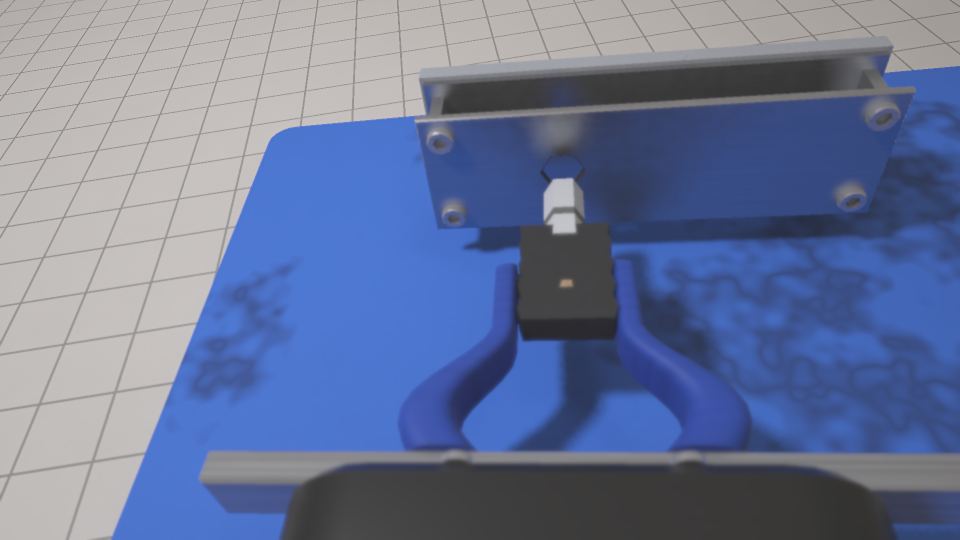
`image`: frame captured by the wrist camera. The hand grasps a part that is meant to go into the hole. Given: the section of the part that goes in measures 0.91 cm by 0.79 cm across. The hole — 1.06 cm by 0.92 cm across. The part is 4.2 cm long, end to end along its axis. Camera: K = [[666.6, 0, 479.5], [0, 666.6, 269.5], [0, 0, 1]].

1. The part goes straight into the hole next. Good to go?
Yes. It's lined up and straight, so slide it straight in.

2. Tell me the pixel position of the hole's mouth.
[562, 171]

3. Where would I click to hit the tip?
[563, 191]

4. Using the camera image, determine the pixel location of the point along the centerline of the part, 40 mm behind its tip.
[567, 321]

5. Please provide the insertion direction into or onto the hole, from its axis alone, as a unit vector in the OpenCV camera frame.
[0.07, -0.72, 0.69]

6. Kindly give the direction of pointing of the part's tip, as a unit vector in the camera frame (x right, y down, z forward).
[0.07, -0.72, 0.69]

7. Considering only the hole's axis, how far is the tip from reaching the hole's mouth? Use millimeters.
8 mm

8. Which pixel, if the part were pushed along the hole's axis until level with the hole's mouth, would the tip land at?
[562, 171]

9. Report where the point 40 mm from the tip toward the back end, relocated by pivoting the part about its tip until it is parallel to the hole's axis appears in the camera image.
[567, 321]
